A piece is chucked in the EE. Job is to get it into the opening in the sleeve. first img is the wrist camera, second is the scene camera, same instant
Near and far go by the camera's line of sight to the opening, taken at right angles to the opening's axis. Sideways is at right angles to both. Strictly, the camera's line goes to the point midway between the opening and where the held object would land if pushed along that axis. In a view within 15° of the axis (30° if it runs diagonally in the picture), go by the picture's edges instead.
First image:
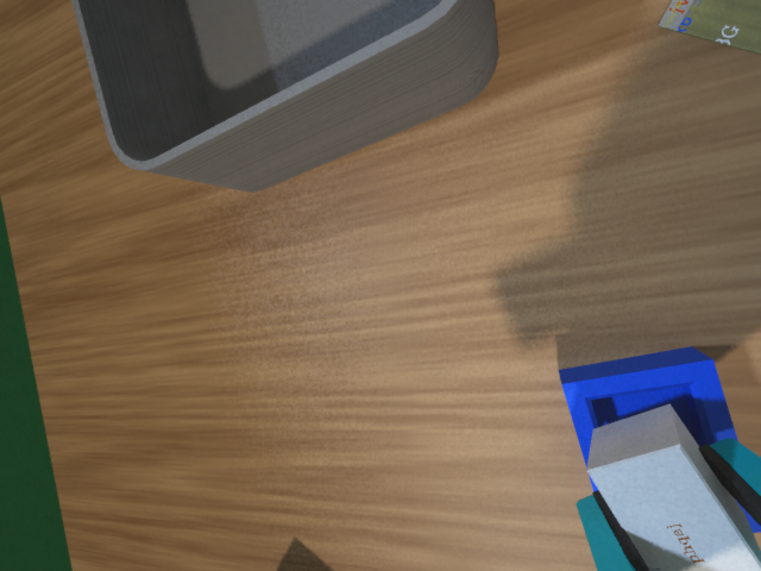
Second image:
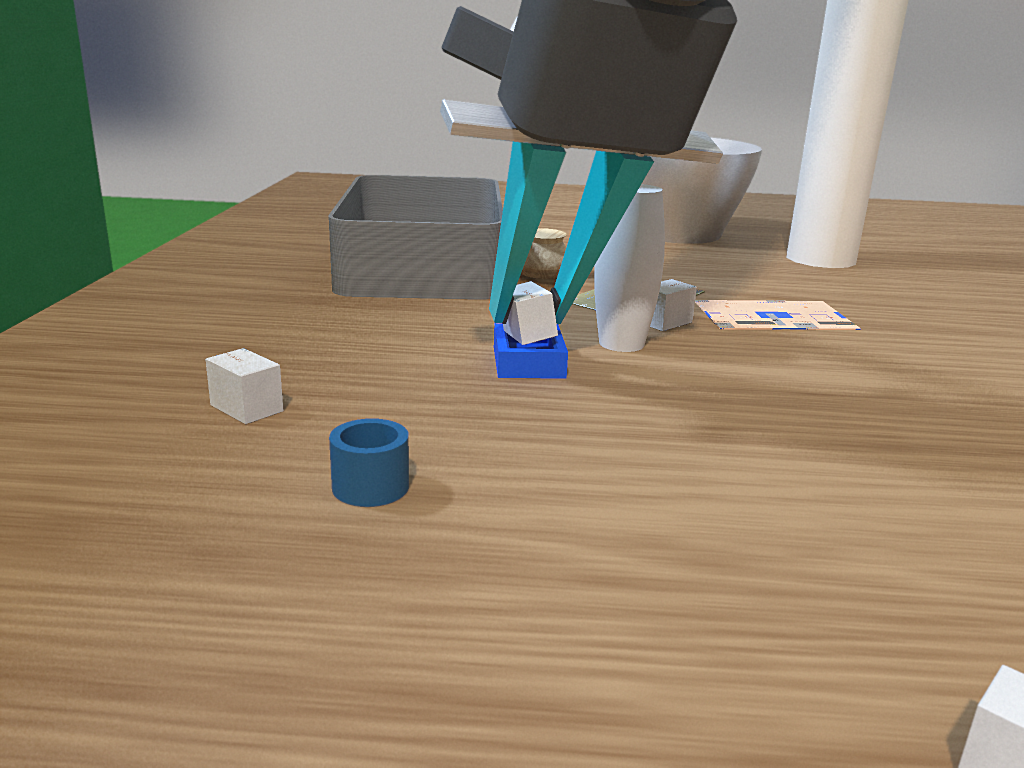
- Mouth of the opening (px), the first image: (657, 453)
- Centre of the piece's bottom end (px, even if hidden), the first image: (663, 467)
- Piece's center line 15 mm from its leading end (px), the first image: (668, 501)
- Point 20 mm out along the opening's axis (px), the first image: (685, 499)
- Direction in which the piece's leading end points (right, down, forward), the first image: [0.53, -0.12, 0.84]
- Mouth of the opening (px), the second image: (529, 337)
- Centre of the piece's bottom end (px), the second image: (530, 333)
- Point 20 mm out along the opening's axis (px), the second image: (531, 299)
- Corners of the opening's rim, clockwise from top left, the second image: (506, 326), (548, 327), (554, 348), (509, 347)
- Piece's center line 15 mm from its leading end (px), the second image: (526, 305)
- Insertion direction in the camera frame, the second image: [-0.04, 0.92, 0.39]
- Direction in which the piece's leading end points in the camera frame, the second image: [0.15, 0.91, 0.37]
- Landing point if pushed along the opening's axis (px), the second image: (530, 338)
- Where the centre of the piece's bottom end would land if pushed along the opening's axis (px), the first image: (659, 461)

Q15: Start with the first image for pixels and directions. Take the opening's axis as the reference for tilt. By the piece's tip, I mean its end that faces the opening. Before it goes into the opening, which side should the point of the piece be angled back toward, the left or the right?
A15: It should be angled back toward the left.

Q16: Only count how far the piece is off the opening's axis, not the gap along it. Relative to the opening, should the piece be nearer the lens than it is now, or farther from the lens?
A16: Nearer

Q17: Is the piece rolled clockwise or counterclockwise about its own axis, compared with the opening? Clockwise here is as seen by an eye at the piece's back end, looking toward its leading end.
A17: Counterclockwise

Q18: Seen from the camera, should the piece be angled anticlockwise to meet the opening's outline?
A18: No
